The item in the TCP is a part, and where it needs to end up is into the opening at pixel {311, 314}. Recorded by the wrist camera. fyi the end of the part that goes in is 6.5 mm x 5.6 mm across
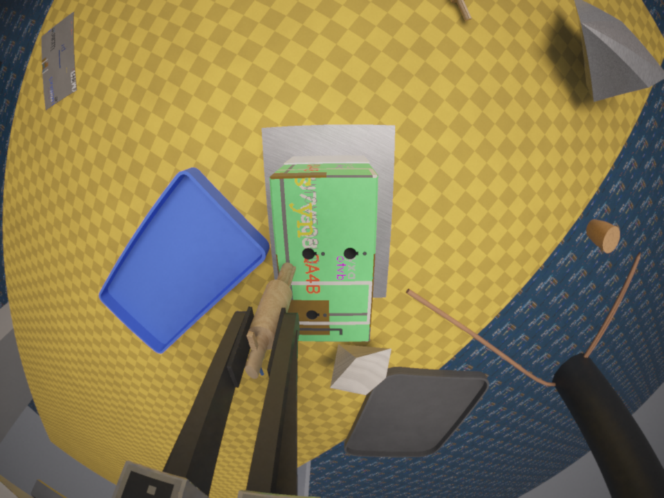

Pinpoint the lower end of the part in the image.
[288, 267]
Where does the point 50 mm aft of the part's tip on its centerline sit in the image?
[255, 359]
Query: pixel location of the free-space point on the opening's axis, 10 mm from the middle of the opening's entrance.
[310, 326]
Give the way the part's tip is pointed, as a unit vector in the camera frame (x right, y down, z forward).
[0.12, -0.58, 0.81]
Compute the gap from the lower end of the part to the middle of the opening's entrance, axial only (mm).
6 mm
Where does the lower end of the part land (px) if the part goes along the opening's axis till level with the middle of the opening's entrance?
[290, 261]
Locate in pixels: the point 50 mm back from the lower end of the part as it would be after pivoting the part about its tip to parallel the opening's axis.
[265, 340]
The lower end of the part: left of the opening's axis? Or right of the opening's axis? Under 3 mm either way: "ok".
left
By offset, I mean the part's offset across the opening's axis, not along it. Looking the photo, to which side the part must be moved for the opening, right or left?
Right
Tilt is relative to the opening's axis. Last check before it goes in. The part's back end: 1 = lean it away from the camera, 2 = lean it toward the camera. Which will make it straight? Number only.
2
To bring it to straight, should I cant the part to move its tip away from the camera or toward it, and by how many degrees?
Tip away from the camera, 13°
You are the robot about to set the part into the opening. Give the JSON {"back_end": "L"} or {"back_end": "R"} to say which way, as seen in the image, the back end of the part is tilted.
{"back_end": "L"}
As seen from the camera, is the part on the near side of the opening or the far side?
near
